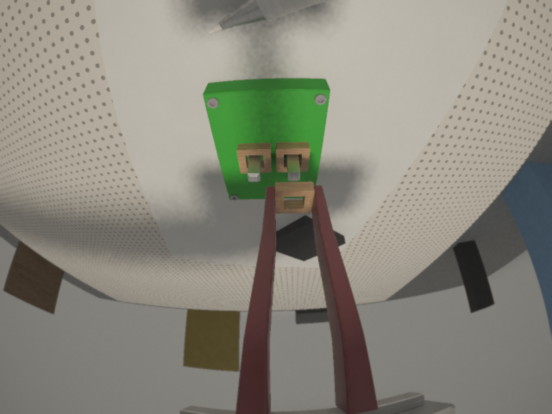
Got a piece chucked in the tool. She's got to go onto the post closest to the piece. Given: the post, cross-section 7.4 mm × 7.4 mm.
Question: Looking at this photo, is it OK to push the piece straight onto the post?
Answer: Yes. It's lined up and straight, so slide it straight on.
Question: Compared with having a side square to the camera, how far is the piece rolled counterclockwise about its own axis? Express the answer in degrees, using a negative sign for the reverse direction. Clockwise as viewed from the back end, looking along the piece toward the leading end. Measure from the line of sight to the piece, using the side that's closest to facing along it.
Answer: -5
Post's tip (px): (294, 178)
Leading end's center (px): (293, 193)
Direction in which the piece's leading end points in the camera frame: [-0.02, -0.82, 0.58]
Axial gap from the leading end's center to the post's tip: 12.0 mm
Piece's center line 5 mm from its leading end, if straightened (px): (293, 200)
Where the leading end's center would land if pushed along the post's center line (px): (292, 178)
